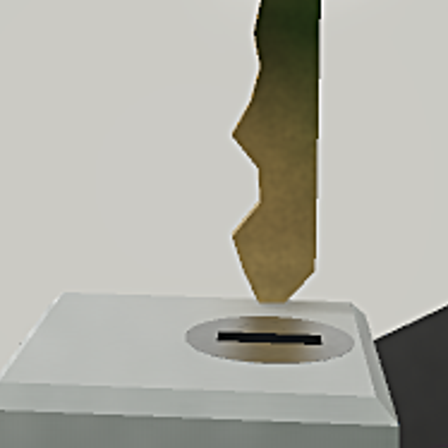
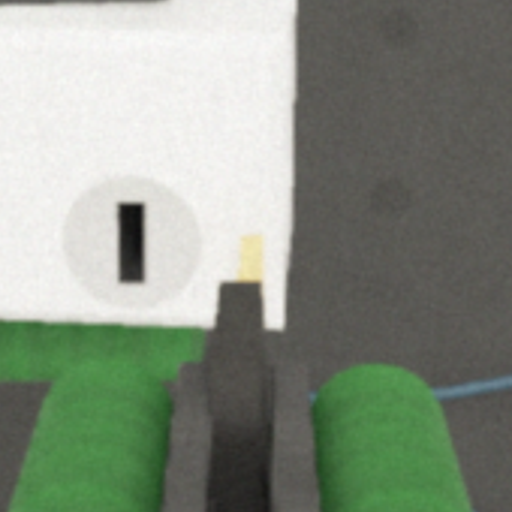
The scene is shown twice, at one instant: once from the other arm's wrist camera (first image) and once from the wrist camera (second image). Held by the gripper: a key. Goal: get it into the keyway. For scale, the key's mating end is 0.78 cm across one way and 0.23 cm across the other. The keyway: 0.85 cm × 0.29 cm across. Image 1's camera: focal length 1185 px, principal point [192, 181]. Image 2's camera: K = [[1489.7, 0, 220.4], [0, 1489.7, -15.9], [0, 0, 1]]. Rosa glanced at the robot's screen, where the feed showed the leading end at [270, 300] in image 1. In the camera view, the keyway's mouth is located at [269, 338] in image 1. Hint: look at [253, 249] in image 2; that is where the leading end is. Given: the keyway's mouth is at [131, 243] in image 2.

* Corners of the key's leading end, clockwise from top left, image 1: [257, 297], [282, 298], [284, 303], [258, 303]
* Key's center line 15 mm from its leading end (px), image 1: [273, 137]
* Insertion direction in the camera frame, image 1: [-0.02, 0.99, 0.15]
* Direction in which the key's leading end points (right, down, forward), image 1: [-0.01, 0.99, 0.11]
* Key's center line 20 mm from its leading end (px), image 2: [249, 333]
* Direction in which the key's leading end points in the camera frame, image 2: [0.04, -0.18, 0.98]
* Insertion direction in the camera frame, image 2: [0.07, -0.19, 0.98]
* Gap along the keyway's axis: 0.2 mm
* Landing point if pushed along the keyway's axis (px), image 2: [253, 248]
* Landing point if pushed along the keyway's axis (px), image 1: [270, 302]
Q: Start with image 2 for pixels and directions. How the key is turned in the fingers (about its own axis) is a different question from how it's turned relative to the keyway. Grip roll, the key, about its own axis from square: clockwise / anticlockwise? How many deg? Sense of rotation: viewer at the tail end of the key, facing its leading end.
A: 3.1° anticlockwise
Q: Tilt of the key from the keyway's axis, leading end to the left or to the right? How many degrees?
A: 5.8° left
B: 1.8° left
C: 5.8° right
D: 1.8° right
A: B
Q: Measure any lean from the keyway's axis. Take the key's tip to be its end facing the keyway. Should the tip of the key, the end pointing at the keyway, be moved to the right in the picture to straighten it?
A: Yes
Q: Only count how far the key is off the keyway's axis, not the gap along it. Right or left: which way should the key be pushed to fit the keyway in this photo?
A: It should be pushed to the left.
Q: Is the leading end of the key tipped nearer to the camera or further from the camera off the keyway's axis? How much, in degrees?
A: 1.2° further
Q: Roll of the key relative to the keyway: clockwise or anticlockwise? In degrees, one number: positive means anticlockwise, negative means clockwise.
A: 3.1
